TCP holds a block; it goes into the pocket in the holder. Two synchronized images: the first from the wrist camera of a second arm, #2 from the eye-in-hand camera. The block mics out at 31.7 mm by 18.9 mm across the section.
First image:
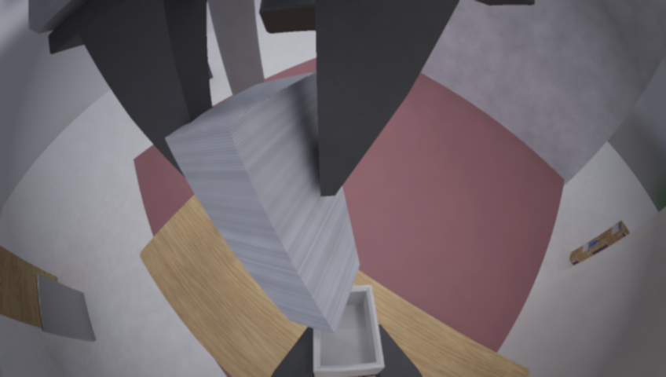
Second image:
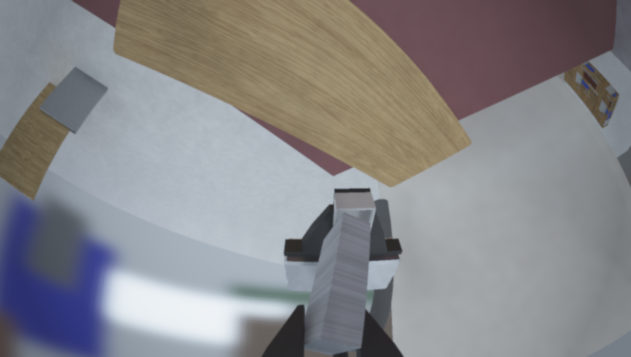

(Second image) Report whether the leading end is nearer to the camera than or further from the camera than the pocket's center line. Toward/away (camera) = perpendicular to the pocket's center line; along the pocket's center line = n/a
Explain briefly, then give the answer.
The second image: leading end at (345, 232), pocket at (353, 228)
The first image: leading end at (326, 292), pocket at (345, 325)
Let g be the gap along the axis, d the offset away from the second image's camera, and s the offset to the right in the second image
s ≈ -5.6 mm
In the second image it looks 1.4 mm out along the axis: 0.76 g + 0.65 d + 0.01 s = 1.4
In the first image it looks 12.2 mm out along the axis: 0.36 g - 0.87 d + 0.34 s = 12.2
Solving: g = 11.7 mm, d = -11.4 mm
=> nearer
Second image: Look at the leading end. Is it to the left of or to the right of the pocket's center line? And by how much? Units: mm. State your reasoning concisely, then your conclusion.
Leading end at (345, 232), pocket at (353, 228)
Gap along the axis ≈ 11.7 mm
Pushed straight in, it lands at (344, 219)
Its miss has a component of 7.8 px to the left
Scale that way ≈ 1.41 px/mm
Offset = 7.8 / 1.41 = 5.5 mm
=> 5.5 mm left
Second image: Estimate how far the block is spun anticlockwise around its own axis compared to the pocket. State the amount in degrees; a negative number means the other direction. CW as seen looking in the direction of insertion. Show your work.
Across its leading end, its midline runs from (333, 226) to (358, 237)
Matched to the pocket, that would run from (331, 230) to (360, 233)
So it's rolled about 22° clockwise
=> -22
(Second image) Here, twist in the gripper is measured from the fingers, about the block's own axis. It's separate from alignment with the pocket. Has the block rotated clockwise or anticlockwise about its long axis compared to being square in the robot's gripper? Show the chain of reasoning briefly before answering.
Across its leading end, its midline runs from (333, 226) to (358, 237)
Square in the fingers, that would run from (331, 230) to (360, 233)
So it's rolled about 22° clockwise
=> clockwise
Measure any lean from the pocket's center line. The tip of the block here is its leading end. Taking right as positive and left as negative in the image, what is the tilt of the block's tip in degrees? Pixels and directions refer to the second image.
11°
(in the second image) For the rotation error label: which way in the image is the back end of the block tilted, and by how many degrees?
Left, 11°
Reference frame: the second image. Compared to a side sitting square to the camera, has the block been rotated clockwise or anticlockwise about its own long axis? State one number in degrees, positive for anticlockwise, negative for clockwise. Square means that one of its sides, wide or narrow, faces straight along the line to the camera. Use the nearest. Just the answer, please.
-21
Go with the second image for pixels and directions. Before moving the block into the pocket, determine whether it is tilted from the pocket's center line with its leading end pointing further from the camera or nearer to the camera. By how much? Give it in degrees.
3 deg further
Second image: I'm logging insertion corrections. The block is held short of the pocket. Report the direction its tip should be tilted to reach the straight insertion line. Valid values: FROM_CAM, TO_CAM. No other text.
TO_CAM
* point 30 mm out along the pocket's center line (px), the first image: (350, 291)
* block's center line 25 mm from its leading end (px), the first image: (308, 255)
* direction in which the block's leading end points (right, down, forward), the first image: [0.20, 0.79, 0.58]
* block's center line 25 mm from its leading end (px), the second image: (341, 263)
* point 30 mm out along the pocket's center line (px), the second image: (359, 263)
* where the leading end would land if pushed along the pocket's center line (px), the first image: (326, 305)
